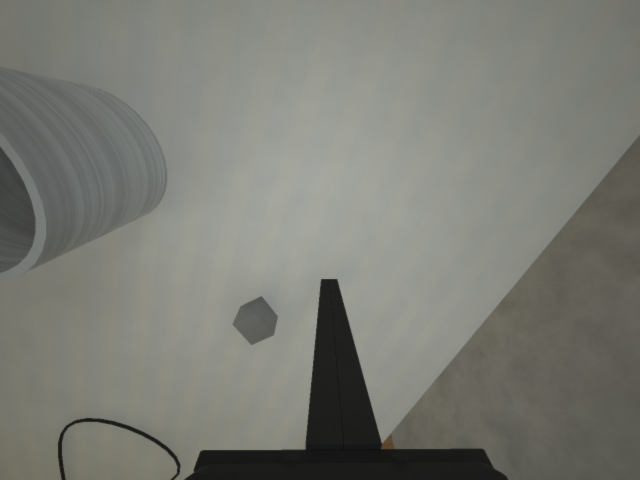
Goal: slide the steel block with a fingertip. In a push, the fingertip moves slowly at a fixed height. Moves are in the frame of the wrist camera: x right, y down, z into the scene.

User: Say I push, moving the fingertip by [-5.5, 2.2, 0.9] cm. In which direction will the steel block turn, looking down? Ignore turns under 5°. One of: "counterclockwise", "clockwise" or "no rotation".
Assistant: counterclockwise

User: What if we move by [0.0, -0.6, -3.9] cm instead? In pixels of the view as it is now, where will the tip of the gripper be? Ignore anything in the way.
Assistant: [331, 287]
